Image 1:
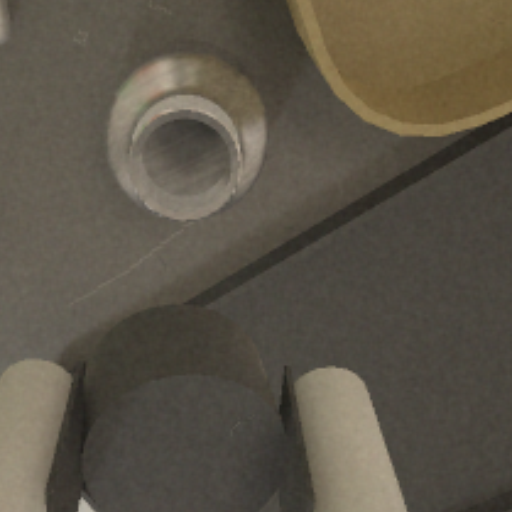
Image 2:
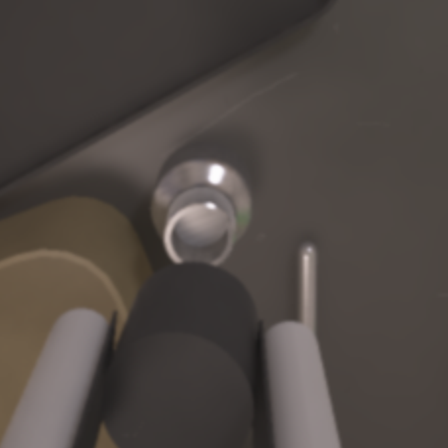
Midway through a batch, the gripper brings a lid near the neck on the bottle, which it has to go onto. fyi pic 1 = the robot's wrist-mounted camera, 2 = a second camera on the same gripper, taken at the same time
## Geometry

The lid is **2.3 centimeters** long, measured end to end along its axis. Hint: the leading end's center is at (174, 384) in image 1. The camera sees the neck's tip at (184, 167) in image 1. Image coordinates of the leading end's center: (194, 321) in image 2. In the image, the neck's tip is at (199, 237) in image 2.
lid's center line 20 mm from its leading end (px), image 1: (184, 452)
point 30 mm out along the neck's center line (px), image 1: (182, 212)
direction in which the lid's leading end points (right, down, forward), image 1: [-0.08, -0.57, 0.82]
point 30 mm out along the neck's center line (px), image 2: (194, 293)
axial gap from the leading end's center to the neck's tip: 65 mm
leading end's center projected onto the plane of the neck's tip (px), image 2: (205, 190)
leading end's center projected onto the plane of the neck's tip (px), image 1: (180, 243)
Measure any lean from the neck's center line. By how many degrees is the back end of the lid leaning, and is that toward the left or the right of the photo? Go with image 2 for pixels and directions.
5.8°, toward the left.
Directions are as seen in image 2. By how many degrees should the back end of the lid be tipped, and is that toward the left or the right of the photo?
5.8°, toward the right.
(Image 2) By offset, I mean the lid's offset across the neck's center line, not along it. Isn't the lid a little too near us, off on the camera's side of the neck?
Yes
